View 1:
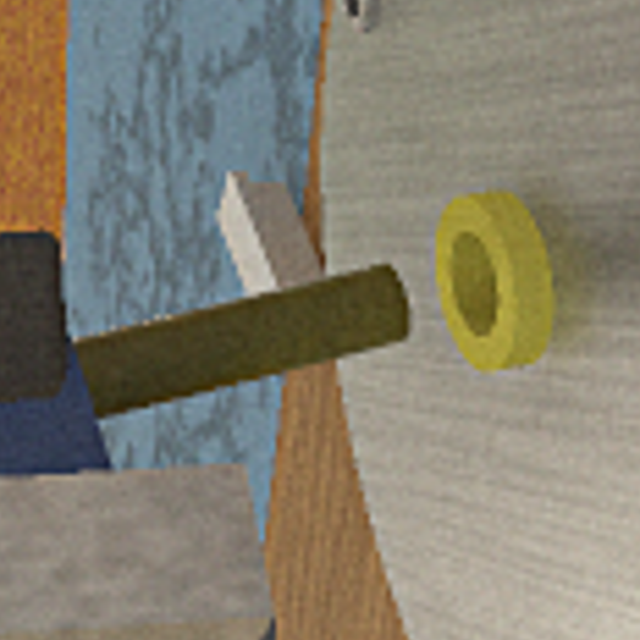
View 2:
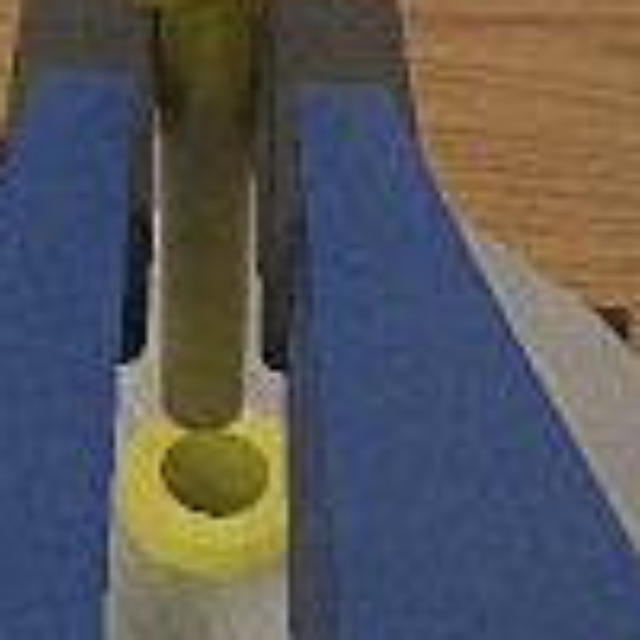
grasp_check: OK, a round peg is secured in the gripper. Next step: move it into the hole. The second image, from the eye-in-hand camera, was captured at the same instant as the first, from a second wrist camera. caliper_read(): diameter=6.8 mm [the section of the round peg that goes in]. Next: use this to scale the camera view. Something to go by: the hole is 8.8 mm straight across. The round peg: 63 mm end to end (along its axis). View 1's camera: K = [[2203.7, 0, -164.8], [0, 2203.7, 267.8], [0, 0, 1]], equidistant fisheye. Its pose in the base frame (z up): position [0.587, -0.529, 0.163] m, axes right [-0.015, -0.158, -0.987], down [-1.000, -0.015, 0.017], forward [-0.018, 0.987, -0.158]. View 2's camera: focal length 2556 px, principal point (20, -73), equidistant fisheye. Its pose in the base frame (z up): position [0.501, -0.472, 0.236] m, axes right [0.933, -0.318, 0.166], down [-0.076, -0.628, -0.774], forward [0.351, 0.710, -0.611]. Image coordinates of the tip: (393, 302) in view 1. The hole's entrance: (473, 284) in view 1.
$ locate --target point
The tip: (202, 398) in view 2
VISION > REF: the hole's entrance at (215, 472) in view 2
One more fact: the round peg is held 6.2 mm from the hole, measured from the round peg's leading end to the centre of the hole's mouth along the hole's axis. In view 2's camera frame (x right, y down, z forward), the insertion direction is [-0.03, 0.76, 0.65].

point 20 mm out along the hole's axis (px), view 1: (251, 324)
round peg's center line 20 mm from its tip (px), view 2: (205, 226)
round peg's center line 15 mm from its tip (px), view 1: (226, 344)
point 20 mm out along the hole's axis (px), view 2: (239, 309)
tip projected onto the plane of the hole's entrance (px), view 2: (195, 446)

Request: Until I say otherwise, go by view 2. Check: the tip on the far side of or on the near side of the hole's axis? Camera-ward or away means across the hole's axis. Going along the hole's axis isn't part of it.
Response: far side

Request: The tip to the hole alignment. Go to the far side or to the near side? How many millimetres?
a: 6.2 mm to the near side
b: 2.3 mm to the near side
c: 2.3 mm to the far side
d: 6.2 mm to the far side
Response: b

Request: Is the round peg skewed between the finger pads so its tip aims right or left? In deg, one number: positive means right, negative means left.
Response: +3

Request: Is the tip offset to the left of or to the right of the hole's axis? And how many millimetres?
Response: 1.8 mm left

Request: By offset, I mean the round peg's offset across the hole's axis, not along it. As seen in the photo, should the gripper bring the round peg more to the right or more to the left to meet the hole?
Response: It should bring it more to the right.

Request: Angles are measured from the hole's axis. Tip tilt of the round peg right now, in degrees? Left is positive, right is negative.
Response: -4°

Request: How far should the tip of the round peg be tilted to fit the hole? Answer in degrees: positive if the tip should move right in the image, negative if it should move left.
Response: -4°
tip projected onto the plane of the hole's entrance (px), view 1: (460, 290)

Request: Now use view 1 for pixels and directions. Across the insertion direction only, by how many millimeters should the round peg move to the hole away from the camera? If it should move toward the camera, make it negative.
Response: -2.9 mm
